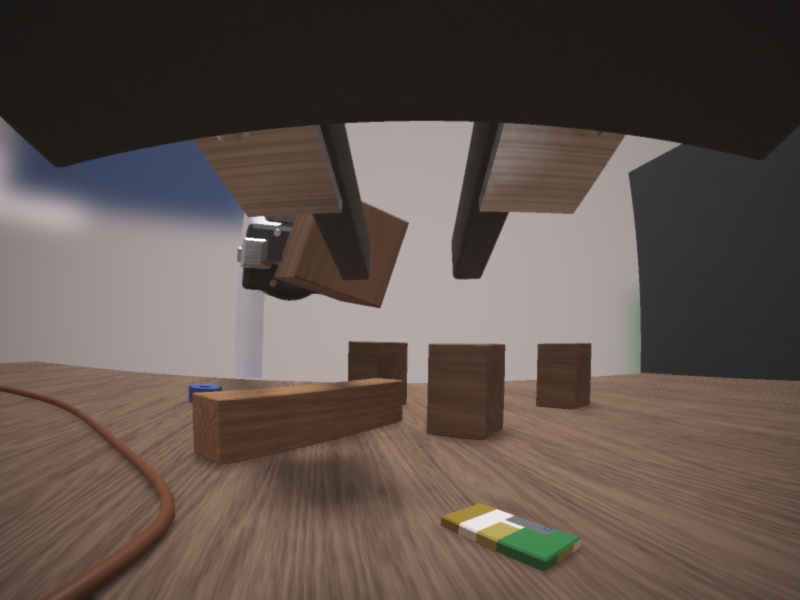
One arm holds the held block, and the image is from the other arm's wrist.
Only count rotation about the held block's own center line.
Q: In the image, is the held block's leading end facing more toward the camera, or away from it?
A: toward
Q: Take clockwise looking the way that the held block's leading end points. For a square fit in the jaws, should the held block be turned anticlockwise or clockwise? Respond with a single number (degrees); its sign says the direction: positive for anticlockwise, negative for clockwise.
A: -15
